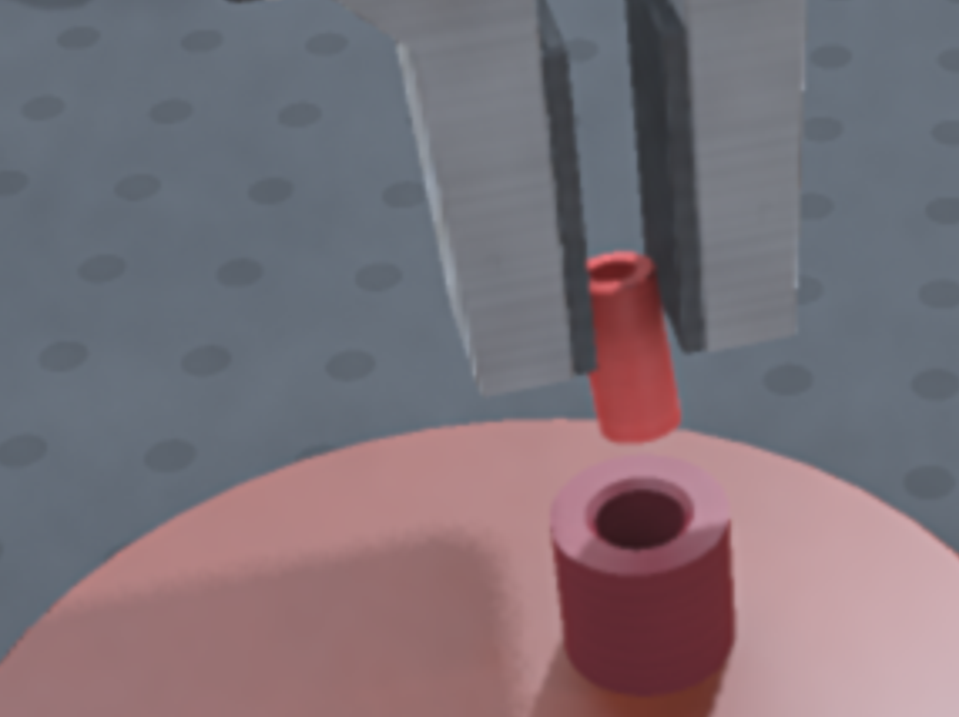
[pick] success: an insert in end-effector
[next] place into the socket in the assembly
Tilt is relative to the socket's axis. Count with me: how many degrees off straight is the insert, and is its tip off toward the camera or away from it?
11 degrees, toward the camera.
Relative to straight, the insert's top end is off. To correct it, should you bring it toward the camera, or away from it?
toward
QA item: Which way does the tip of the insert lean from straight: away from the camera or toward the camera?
The tip leans 11° toward the camera.
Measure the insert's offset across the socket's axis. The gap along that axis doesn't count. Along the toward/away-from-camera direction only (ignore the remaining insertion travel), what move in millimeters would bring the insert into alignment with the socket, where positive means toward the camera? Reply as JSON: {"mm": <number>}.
{"mm": 1.7}
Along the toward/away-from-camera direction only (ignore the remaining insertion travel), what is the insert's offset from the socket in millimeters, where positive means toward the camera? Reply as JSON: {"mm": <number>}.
{"mm": -1.7}
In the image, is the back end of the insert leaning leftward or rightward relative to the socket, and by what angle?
Leftward, 5°
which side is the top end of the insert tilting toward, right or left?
left
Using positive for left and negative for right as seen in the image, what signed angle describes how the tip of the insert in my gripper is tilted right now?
-5°
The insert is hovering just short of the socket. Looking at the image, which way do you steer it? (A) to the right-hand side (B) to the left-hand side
B
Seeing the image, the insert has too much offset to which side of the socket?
The right
